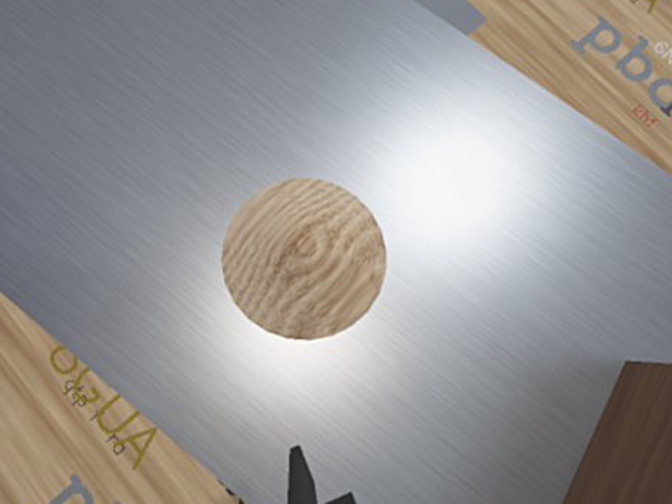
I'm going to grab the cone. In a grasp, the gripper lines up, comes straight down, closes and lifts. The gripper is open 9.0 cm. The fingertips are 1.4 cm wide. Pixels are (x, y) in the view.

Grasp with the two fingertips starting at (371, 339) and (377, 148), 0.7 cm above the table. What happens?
It slips out as the fingers close.
